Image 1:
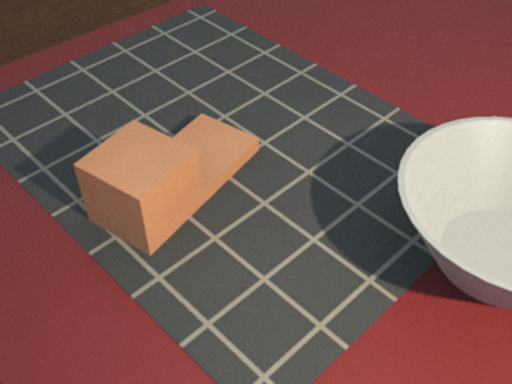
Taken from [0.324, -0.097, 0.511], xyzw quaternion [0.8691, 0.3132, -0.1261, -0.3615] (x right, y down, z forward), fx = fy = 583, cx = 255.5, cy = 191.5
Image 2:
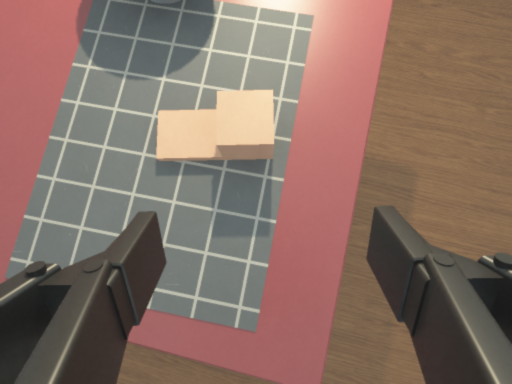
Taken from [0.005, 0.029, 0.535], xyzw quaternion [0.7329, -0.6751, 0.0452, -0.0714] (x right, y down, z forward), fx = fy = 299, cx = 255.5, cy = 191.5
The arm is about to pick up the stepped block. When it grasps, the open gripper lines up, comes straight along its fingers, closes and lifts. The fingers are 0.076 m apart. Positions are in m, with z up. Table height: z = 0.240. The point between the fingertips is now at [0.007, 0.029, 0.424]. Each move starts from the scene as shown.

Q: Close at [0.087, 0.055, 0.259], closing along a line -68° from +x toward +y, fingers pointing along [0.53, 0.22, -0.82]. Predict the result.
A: It's held firmly, and lifts cleanly.

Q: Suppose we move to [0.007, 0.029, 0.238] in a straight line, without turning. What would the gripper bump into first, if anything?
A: The table

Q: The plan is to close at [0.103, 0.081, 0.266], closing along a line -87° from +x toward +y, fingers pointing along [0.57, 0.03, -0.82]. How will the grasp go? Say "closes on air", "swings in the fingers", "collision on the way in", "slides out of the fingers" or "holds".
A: collision on the way in

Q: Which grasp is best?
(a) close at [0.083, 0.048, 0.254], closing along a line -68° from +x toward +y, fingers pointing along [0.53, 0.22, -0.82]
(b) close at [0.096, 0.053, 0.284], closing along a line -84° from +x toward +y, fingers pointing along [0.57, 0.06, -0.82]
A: (b)

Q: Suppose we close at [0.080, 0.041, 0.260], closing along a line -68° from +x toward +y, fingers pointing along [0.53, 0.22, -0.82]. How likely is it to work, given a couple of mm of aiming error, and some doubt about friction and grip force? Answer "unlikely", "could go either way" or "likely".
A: unlikely

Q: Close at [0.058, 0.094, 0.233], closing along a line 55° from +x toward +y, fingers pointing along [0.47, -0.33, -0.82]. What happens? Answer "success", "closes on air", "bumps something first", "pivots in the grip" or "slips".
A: bumps something first

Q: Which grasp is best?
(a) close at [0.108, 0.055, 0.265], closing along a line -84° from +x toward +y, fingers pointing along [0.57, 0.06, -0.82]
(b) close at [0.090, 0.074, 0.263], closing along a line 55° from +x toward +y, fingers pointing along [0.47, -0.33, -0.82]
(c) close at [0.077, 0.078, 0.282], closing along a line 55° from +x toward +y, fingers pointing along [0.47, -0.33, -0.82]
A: (a)

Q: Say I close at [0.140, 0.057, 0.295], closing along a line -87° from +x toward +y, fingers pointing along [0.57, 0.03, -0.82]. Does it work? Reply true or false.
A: false

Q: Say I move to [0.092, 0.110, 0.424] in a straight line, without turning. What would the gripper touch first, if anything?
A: Nothing

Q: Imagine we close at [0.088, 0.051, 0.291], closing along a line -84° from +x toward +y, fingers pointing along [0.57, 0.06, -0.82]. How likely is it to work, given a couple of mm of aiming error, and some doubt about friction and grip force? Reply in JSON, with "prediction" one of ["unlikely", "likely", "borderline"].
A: {"prediction": "unlikely"}

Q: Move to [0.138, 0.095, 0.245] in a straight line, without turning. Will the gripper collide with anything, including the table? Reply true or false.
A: true
